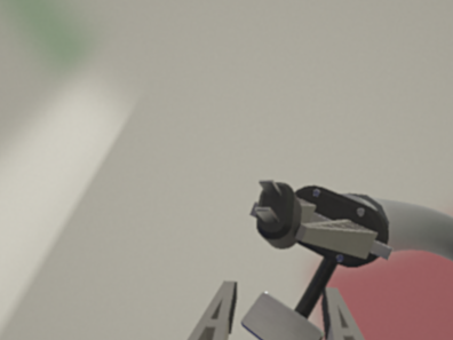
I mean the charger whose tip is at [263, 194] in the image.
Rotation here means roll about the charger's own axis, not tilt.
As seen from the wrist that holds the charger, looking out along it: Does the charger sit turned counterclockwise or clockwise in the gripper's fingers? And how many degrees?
clockwise, 25 degrees

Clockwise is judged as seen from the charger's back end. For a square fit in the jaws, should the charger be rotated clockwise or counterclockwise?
counterclockwise

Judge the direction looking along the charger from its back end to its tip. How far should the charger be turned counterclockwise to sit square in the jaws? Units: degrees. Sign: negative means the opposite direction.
25

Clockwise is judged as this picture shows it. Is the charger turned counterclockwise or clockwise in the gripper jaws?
counterclockwise
